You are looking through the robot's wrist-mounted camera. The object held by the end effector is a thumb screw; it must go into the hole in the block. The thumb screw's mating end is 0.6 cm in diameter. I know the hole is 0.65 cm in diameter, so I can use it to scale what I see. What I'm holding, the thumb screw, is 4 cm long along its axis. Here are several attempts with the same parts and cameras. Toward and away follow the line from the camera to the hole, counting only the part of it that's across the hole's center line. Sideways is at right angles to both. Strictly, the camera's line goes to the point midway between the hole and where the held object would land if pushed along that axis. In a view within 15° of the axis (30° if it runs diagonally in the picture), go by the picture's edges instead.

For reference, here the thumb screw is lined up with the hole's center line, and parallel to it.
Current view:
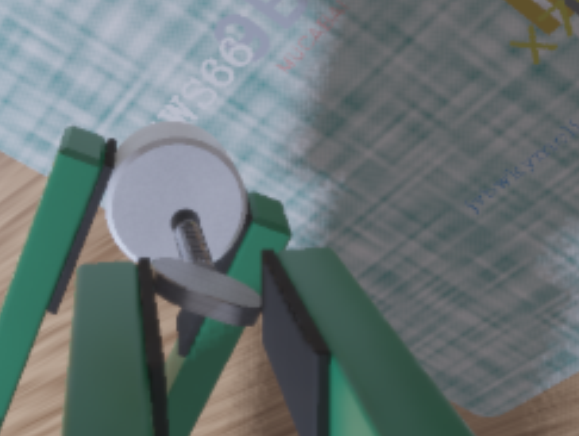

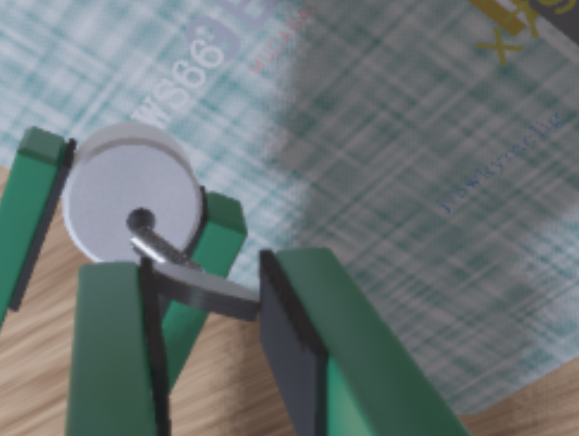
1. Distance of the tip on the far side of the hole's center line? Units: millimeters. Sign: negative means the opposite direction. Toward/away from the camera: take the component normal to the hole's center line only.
0.2
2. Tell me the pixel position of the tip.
(143, 240)
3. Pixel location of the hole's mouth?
(141, 221)
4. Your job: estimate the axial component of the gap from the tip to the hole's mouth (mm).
12.8

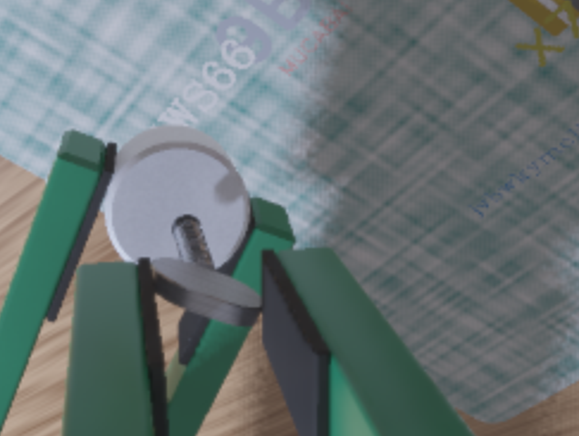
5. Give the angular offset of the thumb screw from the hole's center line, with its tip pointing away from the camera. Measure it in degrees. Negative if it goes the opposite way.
0
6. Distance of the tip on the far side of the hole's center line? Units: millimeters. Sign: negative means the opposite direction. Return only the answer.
0.1
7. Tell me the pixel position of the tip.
(188, 233)
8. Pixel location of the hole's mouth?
(186, 229)
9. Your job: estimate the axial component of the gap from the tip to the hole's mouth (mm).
2.9

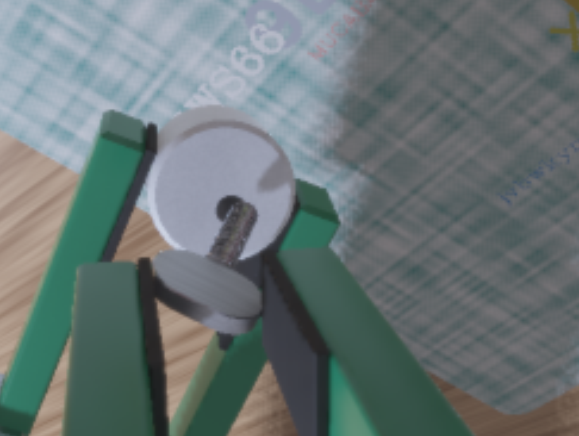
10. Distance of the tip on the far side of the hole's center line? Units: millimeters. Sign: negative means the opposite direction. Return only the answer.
1.0
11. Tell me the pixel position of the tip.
(244, 214)
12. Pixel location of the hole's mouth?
(231, 210)
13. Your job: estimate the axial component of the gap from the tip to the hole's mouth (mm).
2.9

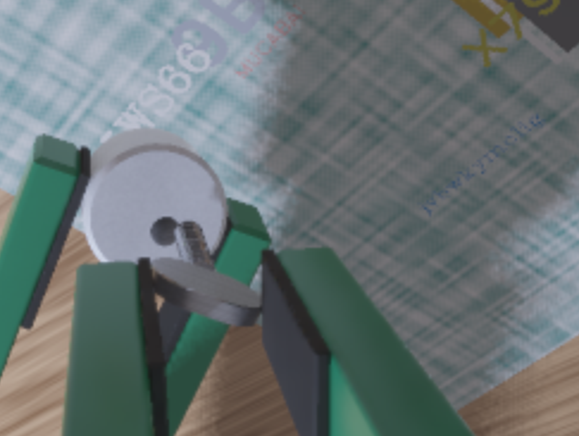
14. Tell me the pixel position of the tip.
(188, 233)
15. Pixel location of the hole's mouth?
(165, 231)
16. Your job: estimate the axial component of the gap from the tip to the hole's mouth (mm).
3.1
